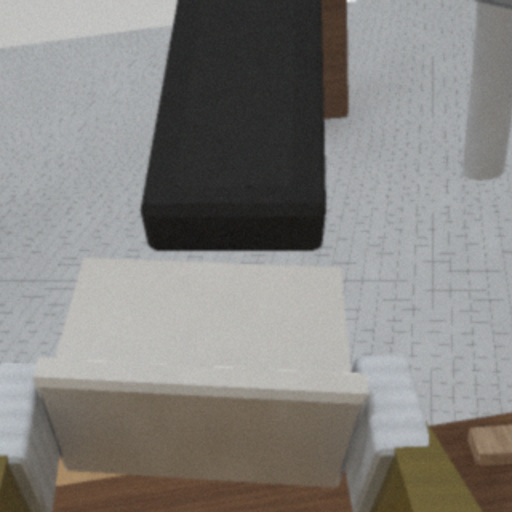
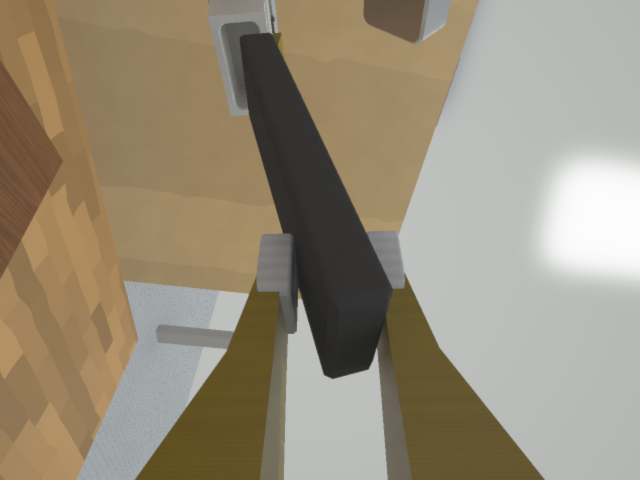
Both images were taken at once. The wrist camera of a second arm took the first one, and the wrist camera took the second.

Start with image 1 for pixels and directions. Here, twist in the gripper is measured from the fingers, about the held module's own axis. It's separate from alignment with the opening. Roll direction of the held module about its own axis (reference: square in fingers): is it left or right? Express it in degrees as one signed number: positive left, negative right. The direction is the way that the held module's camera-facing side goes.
3
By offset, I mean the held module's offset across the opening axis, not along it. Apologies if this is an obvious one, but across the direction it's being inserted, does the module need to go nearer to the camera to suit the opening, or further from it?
further
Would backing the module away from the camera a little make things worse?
No
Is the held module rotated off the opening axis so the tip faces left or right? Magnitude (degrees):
0°
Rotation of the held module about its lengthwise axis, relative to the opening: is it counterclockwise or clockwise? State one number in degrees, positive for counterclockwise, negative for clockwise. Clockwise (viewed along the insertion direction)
-3
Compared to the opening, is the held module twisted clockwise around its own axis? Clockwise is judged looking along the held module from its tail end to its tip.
yes
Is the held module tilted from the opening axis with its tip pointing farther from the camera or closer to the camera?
farther
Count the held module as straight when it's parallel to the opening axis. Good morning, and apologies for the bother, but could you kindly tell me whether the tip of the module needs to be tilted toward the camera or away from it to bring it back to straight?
Toward
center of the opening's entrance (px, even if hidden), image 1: (210, 308)
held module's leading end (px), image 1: (232, 234)
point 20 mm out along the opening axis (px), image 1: (218, 225)
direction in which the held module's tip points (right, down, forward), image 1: [-0.09, 0.86, -0.50]
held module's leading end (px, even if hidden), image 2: (259, 77)
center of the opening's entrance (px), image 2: (246, 69)
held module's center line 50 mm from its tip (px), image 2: (293, 170)
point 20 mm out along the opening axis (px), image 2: (246, 99)
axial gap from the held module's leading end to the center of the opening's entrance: 11.8 mm
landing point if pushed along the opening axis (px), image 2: (258, 60)
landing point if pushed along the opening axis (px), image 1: (228, 285)
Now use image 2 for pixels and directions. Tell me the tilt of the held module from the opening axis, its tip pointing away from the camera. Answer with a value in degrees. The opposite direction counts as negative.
2
